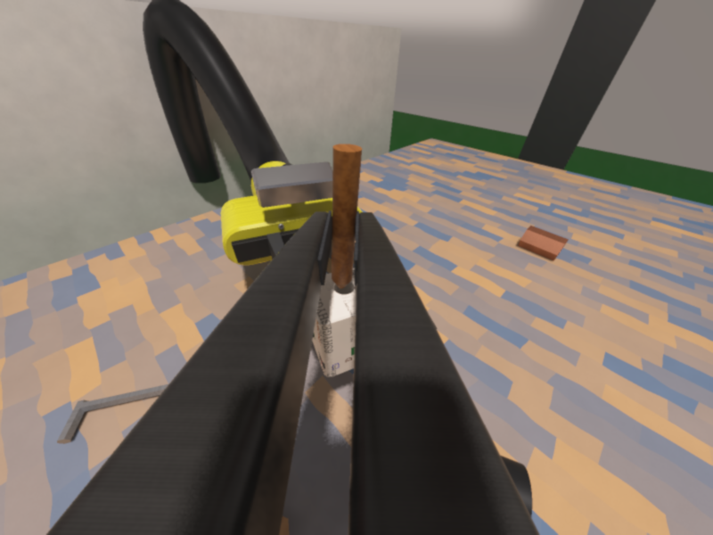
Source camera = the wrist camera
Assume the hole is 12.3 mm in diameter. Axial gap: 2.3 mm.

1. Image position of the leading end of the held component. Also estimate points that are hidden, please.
[341, 286]
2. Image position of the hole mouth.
[344, 286]
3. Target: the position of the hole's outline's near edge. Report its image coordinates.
[344, 294]
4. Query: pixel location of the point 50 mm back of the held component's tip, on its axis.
[344, 207]
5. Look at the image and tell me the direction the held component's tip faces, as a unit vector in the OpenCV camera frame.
[-0.07, 0.77, 0.63]
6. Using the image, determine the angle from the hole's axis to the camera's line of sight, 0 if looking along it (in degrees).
46.5 deg
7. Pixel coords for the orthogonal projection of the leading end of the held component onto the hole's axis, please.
[344, 283]
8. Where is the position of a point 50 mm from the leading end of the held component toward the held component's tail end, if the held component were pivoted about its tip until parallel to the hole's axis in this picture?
[339, 207]
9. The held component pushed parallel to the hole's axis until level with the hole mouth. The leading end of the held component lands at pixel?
[341, 289]
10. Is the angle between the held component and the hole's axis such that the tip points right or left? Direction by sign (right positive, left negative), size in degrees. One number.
-3.0
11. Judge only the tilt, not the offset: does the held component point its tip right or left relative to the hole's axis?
Left
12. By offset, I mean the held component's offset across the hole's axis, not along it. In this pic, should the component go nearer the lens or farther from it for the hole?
Farther
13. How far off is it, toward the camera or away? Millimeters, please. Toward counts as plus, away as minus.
+2.4 mm
